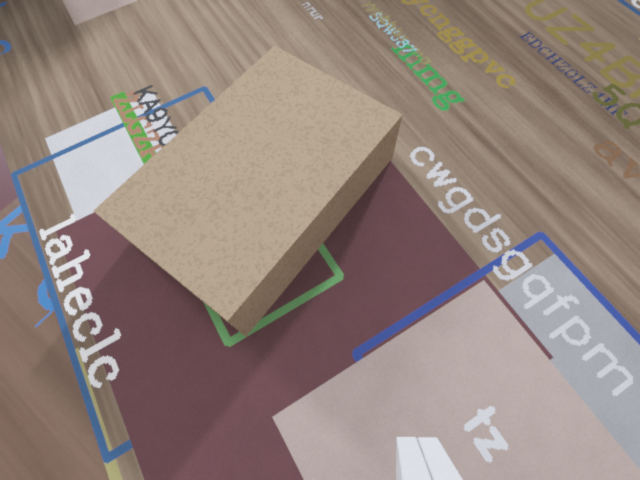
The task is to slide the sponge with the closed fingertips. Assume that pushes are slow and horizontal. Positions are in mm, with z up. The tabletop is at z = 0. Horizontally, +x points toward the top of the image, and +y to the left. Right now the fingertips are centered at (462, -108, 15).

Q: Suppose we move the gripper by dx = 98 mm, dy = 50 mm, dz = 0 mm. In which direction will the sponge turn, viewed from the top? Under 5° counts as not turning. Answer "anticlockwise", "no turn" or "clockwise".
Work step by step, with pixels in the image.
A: The push goes from (416, 457) to (259, 167).
In the image, it goes mostly up.
The center of mass is at (261, 181).
The push's line passes through the center of mass.
Pushing up, through the center of mass, slides it with almost no turn.
Answer: no turn

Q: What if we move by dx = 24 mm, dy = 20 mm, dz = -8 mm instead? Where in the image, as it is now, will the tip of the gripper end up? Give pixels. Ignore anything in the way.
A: (342, 371)

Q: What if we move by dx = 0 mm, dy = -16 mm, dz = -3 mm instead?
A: (471, 456)

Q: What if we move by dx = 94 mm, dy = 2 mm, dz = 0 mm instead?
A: (386, 174)
